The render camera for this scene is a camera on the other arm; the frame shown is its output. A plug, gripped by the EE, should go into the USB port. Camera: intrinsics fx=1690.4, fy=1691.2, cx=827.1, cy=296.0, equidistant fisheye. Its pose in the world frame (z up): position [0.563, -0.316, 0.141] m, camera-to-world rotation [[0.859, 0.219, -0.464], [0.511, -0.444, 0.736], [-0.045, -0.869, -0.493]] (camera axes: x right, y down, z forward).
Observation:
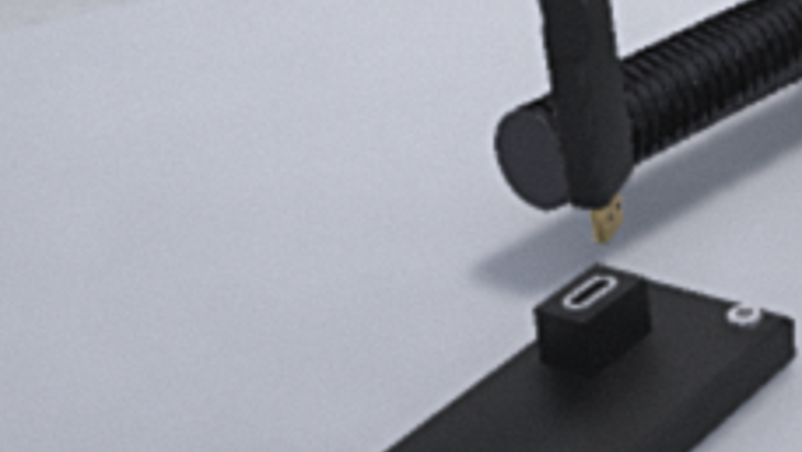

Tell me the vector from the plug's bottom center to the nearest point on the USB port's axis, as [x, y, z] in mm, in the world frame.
[-3.7, -1.8, 0.0]
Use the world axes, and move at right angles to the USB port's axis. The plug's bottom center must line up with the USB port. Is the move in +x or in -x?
-x
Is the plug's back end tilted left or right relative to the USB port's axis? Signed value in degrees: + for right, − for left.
-2
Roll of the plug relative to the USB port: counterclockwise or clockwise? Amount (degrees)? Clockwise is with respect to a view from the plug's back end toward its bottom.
Can't tell exactly from this view: probably between 0° and 30° counterclockwise. I'd look again from closer, or from another side.
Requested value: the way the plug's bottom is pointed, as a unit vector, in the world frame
[0.02, 0.02, -1.00]
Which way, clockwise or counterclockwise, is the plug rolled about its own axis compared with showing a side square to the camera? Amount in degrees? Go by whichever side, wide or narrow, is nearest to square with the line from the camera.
Hard to tell from this view: somewhere between 27° clockwise and 2° counterclockwise. A closer look or another angle would help.
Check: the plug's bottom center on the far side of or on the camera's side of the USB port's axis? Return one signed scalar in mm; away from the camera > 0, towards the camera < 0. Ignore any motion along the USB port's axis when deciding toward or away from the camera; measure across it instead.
-1
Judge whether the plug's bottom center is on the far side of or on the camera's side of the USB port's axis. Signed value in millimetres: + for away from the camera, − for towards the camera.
-1
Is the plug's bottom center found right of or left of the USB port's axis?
Right
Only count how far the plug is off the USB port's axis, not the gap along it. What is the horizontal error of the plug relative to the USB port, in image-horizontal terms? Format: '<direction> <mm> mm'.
right 4 mm
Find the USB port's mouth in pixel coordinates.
(589,292)
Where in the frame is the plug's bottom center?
(609,231)
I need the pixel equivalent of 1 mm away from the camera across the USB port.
3.2
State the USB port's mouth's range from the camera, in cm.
25.4 cm
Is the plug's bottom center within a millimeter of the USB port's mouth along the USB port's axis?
No
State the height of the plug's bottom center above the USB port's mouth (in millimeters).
10
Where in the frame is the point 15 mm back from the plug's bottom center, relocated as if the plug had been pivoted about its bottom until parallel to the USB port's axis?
(598,138)
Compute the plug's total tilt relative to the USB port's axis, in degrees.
2
